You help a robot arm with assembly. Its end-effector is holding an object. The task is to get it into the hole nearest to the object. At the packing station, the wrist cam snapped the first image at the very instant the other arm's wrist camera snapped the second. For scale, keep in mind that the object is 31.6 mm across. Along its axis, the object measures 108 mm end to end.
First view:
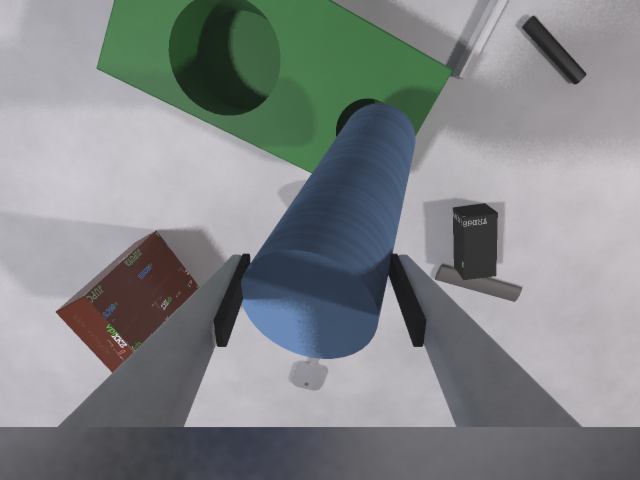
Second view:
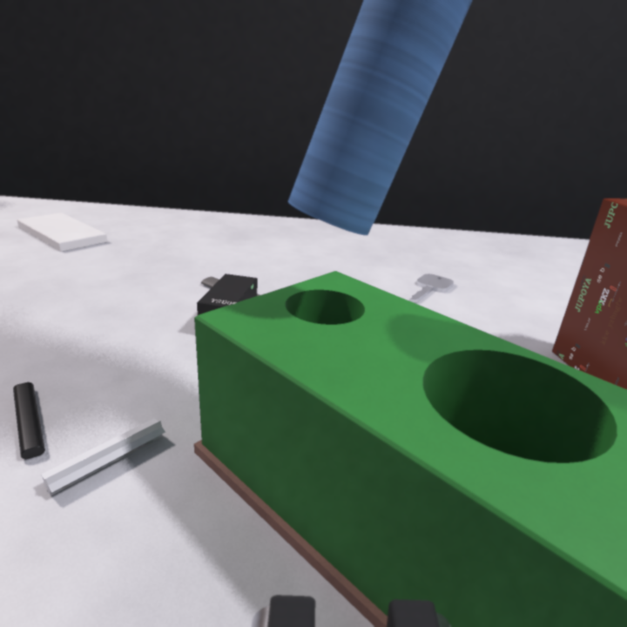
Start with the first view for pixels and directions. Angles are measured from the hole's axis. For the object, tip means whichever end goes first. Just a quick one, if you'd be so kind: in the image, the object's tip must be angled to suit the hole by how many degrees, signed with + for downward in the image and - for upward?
+12°
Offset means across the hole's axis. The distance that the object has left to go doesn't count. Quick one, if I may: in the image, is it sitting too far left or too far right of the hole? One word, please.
right
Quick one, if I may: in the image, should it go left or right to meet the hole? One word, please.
left
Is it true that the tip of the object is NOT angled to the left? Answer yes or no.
yes
